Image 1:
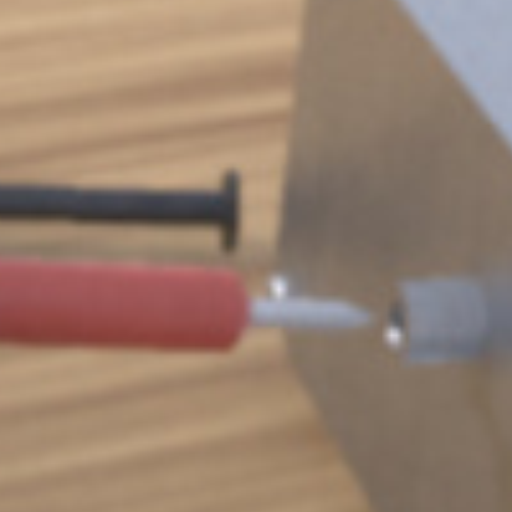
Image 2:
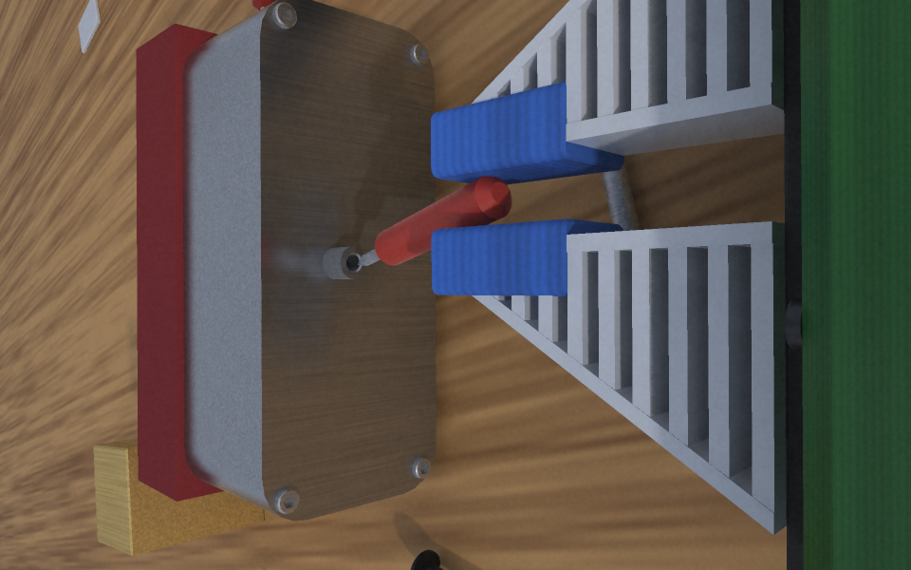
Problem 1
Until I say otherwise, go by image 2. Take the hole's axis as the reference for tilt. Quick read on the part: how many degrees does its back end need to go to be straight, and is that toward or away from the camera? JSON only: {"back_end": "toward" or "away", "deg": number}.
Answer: {"back_end": "away", "deg": 10}
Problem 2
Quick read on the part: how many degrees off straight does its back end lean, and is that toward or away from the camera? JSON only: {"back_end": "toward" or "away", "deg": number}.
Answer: {"back_end": "toward", "deg": 10}
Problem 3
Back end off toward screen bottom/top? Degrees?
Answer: Toward screen top, 11°
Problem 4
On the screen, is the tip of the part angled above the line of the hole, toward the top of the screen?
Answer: No
